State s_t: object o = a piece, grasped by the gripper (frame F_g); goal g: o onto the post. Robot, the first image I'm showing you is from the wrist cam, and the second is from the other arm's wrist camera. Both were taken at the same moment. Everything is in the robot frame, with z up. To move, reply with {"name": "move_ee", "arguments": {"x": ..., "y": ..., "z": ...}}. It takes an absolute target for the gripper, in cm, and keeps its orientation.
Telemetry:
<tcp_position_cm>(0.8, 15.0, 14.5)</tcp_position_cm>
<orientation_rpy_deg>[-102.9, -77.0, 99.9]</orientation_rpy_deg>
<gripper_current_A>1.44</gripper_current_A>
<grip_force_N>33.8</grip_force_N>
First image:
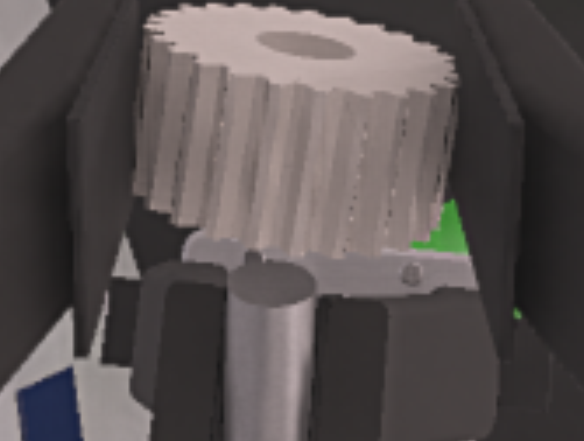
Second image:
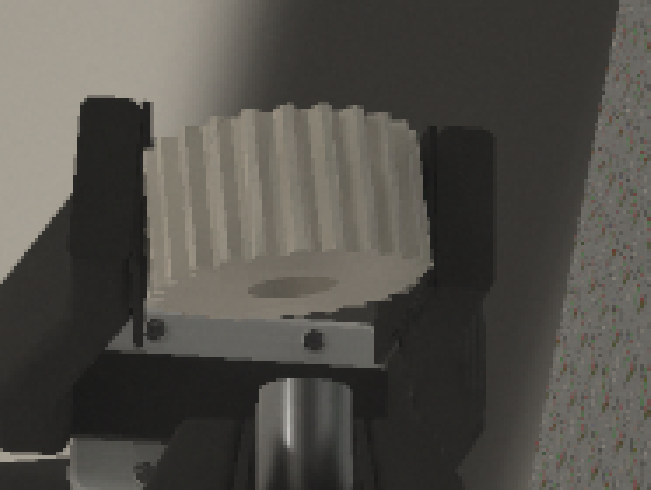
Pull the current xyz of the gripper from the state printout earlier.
(0.8, 15.0, 14.5)
